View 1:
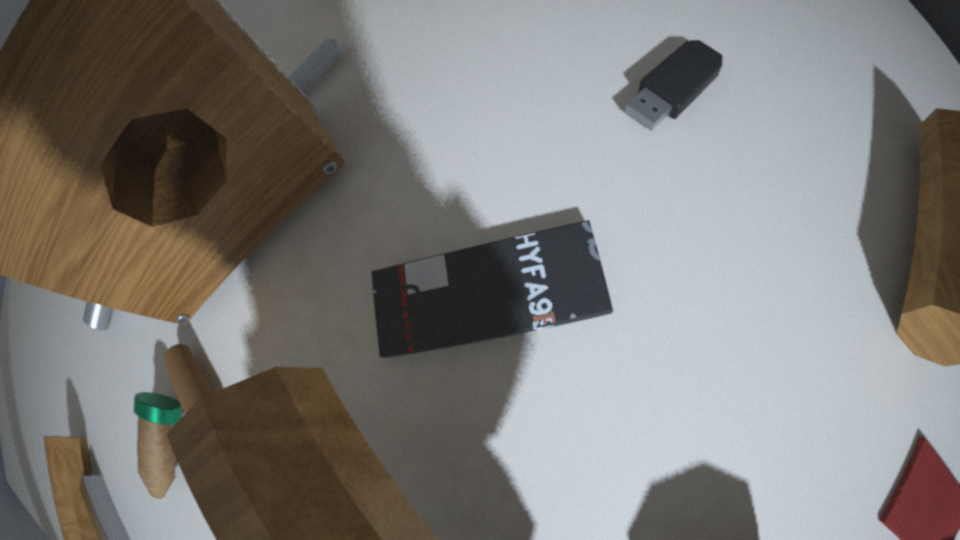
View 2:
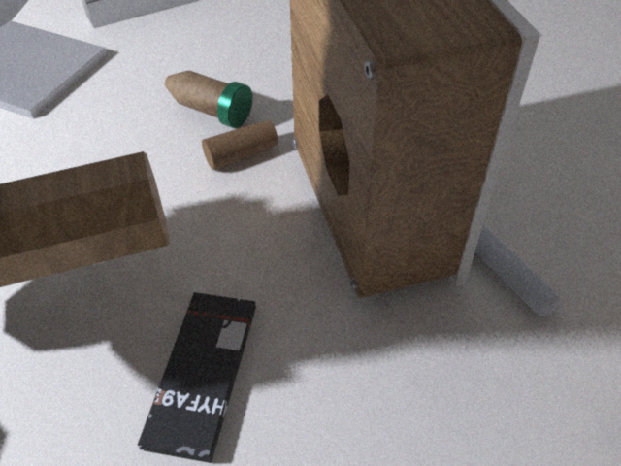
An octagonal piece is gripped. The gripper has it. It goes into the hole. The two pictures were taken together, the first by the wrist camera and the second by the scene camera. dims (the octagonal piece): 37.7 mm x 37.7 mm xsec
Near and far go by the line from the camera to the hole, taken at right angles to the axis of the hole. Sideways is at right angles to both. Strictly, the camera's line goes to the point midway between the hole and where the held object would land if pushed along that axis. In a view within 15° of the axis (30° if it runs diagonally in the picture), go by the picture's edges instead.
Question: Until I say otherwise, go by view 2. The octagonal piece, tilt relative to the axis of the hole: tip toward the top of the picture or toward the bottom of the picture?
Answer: up

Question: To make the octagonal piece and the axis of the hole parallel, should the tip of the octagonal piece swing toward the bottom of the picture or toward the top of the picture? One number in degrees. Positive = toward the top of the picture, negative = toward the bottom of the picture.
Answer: -1.9

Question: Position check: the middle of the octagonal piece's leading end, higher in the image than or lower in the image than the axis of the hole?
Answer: lower

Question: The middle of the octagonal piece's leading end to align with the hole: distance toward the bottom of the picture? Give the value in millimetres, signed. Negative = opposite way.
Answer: -6.3

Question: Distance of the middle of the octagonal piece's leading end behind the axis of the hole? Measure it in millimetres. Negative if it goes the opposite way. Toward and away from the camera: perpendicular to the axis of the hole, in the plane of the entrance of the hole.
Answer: +10.7

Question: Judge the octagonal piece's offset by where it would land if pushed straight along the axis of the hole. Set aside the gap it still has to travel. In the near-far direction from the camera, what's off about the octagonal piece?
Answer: It's too far from the camera.

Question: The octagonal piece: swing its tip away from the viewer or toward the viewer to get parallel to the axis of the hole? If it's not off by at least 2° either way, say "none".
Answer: none
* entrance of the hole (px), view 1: [165, 172]
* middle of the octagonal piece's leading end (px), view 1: [248, 411]
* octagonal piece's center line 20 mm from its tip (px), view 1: [292, 492]
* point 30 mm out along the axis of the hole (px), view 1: [173, 244]
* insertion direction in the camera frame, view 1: [-0.58, -0.75, 0.33]
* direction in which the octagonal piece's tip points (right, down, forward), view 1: [-0.59, -0.75, 0.30]
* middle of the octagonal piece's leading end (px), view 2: [157, 198]
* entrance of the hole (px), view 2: [333, 146]
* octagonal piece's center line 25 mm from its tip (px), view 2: [94, 213]
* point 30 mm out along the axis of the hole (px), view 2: [261, 161]
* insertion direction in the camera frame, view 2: [0.96, -0.22, 0.18]
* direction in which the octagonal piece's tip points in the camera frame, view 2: [0.96, -0.25, 0.15]
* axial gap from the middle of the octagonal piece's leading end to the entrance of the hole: 72.9 mm
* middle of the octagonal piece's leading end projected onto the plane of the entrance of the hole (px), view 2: [330, 163]
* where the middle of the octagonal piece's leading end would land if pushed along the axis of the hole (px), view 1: [187, 196]

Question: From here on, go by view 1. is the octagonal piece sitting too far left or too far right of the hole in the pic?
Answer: too far right

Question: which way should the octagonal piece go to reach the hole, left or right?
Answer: left
